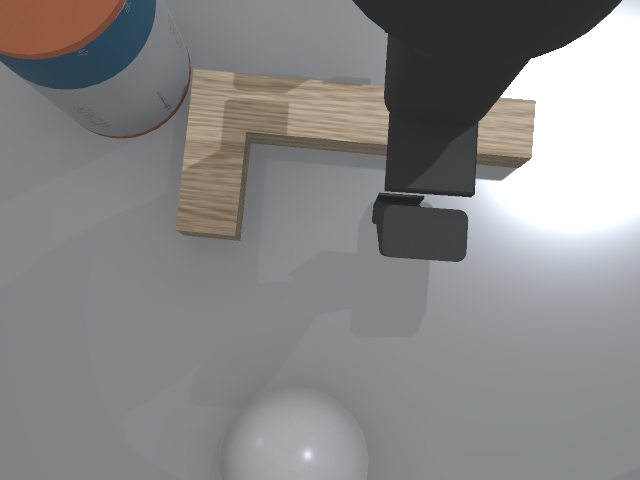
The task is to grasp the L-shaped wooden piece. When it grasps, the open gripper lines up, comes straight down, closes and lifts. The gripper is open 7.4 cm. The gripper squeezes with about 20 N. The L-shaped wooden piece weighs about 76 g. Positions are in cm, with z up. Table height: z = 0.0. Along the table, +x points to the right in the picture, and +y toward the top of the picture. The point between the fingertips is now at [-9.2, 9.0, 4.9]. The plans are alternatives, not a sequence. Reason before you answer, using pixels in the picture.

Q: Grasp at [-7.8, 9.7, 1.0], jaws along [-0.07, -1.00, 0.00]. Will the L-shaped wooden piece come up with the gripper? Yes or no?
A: Open fingertips: [415, 204] and [425, 49]
Their height above the table: 1.0 cm
Way in: clear.
The fingers overlap it by 1.3 cm from their tips.
Width at the pads: 2.6 cm
Once gripped, the pads press on it head-on.
Weight: about 76 g
Center of mass: [326, 134], 4.4 cm horizontally from the middle of where it's gripped
The pads can hold that.
Answer: Yes

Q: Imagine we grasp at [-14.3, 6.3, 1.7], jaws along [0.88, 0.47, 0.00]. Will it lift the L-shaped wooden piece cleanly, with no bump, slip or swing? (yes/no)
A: Open fingertips: [207, 232] and [352, 157]
Their height above the table: 1.7 cm
Way in: a finger hits the L-shaped wooden piece at [347, 141].
Answer: no

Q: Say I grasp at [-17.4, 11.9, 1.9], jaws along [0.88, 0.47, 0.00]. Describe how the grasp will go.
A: Open fingertips: [140, 111] and [284, 38]
Their height above the table: 1.9 cm
Way in: a finger hits the can at [73, 43].
Answer: A finger hits the can on the way in.

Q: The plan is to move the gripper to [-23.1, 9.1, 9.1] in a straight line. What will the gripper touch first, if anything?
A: Path of the gripper's tip: [398, 119] to [28, 88]
Height above the table: 4.9 cm to 9.1 cm
After 9.5 cm, a finger hits the can at [156, 5].
Answer: The can
